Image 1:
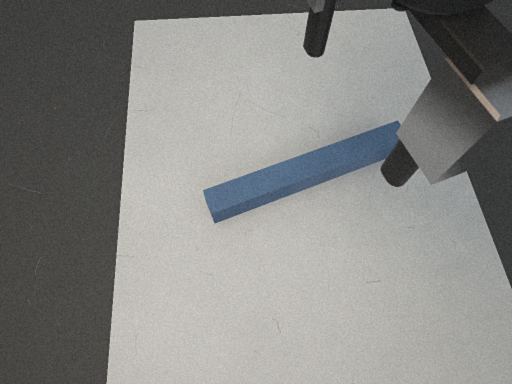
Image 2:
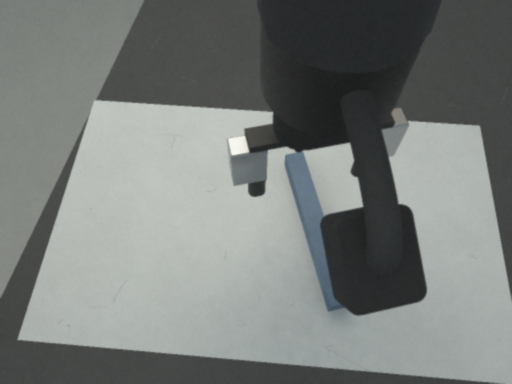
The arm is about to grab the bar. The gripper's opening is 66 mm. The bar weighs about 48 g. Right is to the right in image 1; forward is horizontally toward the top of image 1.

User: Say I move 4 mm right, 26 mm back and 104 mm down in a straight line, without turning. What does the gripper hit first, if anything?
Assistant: The bar
